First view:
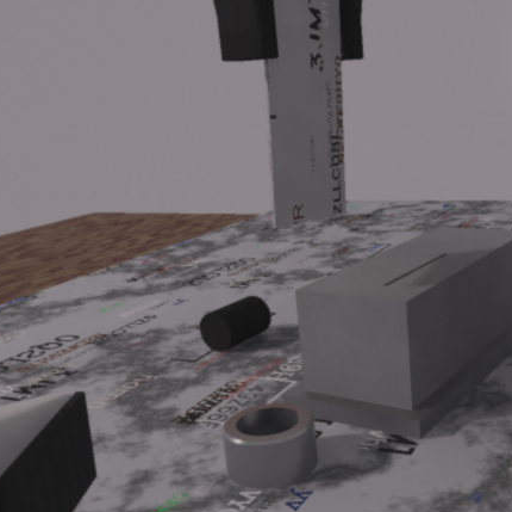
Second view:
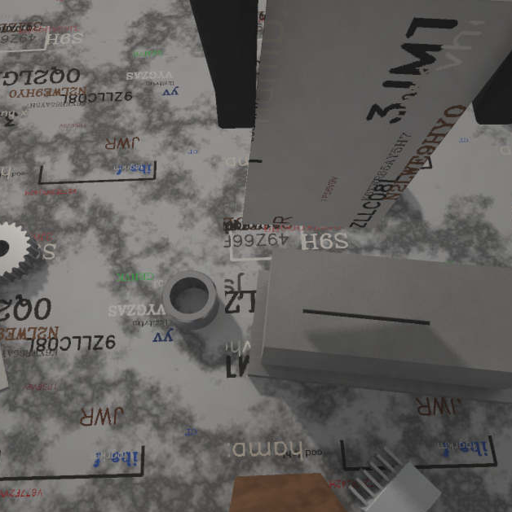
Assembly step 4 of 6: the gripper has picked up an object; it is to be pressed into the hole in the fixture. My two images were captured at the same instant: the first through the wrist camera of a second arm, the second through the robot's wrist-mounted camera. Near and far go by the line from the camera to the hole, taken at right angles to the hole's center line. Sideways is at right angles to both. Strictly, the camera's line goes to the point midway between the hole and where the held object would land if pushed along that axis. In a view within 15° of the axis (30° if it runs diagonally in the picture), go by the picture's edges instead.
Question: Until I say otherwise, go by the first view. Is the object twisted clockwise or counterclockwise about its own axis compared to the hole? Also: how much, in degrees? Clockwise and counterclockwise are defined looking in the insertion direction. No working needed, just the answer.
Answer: 6° counterclockwise
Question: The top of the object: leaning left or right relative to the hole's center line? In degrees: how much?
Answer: 2° right
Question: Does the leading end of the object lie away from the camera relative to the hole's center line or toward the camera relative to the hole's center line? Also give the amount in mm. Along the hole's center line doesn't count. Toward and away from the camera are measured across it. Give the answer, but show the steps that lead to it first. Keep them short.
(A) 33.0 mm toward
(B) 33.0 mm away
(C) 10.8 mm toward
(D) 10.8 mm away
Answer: The first view: tip at (312, 219), hole at (418, 268)
The second view: tip at (308, 225), hole at (366, 317)
Let g be the gap along the axis, d the offset away from the first view's camera, and s the offset to the right in the first view
s ≈ -39.9 mm
In the first view it looks 20.4 mm out along the axis: 0.97 g + 0.24 d + 0.02 s = 20.4
In the second view it looks 11.8 mm out along the axis: 0.41 g + 0.87 d - 0.28 s = 11.8
Solving: g = 24.5 mm, d = -10.8 mm
=> C
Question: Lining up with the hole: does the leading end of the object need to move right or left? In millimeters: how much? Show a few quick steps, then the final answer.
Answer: Tip at (312, 219), hole at (418, 268)
Gap along the axis ≈ 24.4 mm
Pushed straight in, it lands at (318, 281)
Its miss has a component of 100.5 px left
Scale that way ≈ 2.52 px/mm
Offset = 100.5 / 2.52 = 39.9 mm
=> 39.9 mm right
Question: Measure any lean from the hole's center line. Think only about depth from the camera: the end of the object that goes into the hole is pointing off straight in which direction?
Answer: Toward the camera
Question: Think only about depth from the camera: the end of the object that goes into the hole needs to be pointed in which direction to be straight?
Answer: Away from the camera
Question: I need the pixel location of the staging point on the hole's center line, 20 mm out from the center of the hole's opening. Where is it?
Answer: (415, 219)
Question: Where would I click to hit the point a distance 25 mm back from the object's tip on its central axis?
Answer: (309, 152)
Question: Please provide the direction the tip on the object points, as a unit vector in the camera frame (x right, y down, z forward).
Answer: [0.02, 0.98, 0.21]
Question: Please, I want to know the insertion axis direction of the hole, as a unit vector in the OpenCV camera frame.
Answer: [0.06, 0.96, 0.27]
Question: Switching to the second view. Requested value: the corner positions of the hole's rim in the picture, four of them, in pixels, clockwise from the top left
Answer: (305, 309), (428, 321), (428, 324), (304, 312)
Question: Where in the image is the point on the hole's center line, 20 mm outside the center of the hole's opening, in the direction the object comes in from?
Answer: (381, 301)
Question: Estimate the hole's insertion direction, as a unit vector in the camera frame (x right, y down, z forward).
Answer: [0.03, 0.31, 0.95]
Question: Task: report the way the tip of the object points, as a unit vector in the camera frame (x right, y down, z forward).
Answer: [-0.05, 0.30, 0.95]
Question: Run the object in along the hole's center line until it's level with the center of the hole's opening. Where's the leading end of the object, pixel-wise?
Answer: (300, 252)
